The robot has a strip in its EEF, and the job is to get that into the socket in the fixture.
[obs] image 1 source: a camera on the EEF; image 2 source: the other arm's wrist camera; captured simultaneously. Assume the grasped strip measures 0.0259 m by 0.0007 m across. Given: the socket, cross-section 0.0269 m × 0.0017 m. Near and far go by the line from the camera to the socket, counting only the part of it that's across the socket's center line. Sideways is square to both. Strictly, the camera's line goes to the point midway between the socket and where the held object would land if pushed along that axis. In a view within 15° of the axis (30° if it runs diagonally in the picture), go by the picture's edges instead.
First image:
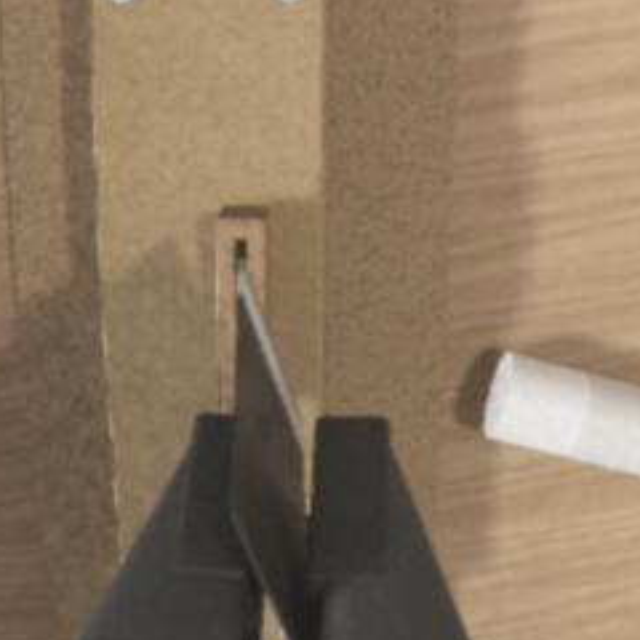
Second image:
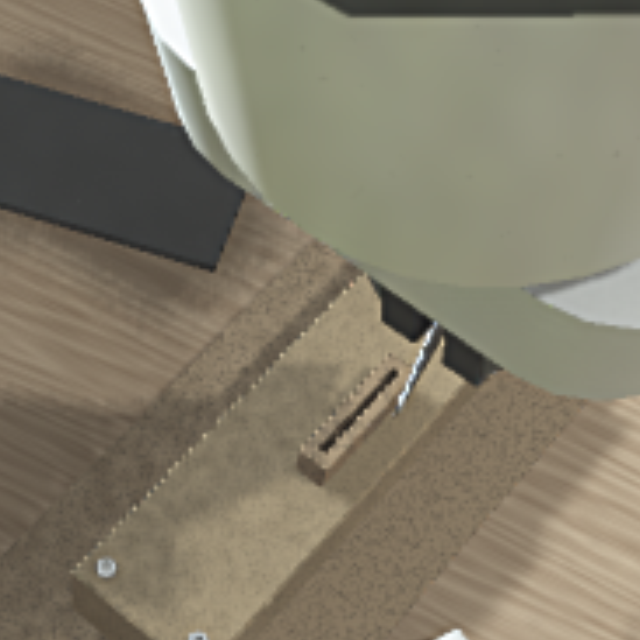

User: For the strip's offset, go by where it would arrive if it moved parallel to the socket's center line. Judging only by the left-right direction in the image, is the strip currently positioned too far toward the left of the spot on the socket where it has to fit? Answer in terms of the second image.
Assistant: No
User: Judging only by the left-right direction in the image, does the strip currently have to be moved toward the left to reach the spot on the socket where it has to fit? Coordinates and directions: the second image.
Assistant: Yes
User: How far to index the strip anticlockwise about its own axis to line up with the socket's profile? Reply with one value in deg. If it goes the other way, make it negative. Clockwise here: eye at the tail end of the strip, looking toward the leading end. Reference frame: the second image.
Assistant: -17
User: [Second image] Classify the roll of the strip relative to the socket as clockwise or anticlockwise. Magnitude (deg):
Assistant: 17° anticlockwise
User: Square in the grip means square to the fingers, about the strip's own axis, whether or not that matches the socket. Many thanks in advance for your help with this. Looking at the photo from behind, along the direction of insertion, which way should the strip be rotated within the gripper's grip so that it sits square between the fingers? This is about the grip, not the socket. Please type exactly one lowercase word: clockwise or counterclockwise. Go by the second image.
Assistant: clockwise
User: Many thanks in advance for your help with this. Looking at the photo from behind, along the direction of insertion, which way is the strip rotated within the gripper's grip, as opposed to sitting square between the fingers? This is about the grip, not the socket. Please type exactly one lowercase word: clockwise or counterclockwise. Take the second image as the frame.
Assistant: counterclockwise
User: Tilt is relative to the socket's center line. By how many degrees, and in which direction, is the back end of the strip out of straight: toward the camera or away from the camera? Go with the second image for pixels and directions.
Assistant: 8°, toward the camera
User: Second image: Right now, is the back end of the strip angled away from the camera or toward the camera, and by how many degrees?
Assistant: Toward the camera, 8 degrees
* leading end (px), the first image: (271, 342)
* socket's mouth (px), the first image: (241, 323)
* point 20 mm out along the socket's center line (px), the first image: (226, 372)
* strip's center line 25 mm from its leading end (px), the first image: (273, 439)
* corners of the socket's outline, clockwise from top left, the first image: (234, 239), (246, 239), (248, 403), (237, 403)
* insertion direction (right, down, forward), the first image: [-0.01, -0.35, 0.94]
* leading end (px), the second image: (416, 364)
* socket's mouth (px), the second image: (360, 409)
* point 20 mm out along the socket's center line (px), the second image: (378, 360)
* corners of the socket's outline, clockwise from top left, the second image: (393, 367), (400, 372), (325, 453), (319, 448)
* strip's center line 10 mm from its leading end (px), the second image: (428, 344)
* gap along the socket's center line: 19.7 mm
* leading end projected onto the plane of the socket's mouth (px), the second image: (395, 413)
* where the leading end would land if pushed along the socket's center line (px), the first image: (282, 296)
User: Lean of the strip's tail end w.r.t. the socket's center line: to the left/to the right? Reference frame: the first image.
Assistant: right
